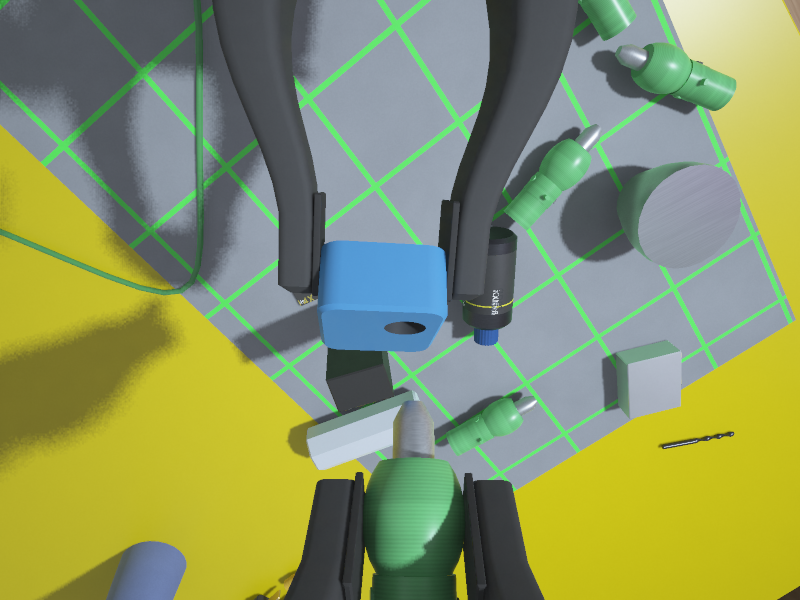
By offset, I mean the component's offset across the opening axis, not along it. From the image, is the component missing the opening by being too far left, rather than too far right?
No
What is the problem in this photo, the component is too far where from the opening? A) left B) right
B
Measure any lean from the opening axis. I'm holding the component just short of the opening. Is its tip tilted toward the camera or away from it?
Away from the camera.
